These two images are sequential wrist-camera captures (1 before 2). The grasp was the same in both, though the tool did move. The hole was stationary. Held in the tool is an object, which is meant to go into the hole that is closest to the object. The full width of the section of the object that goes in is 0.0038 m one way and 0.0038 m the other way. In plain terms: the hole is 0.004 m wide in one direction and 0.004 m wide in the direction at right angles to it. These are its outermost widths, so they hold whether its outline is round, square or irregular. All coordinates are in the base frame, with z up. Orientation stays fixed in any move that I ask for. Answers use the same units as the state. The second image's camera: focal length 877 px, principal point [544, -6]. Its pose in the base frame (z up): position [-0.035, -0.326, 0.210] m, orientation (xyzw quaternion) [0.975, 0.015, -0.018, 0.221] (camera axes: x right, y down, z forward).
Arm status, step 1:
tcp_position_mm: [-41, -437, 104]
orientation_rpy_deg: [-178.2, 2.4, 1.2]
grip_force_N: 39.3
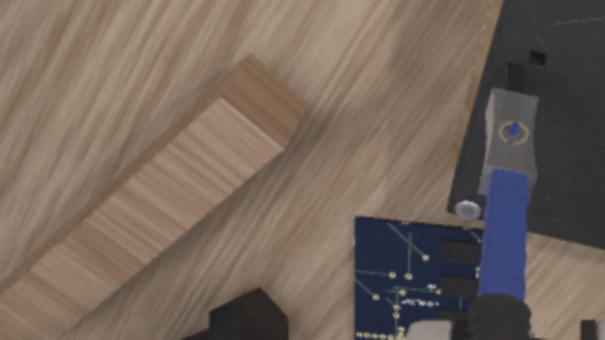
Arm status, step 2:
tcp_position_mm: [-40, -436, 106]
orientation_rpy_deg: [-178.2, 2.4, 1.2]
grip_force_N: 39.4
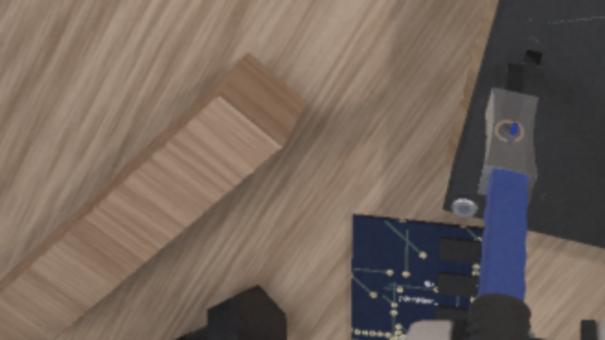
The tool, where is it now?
[-40, -436, 106]
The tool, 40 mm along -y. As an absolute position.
[-40, -476, 106]
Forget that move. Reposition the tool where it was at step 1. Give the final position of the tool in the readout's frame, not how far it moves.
[-41, -437, 104]
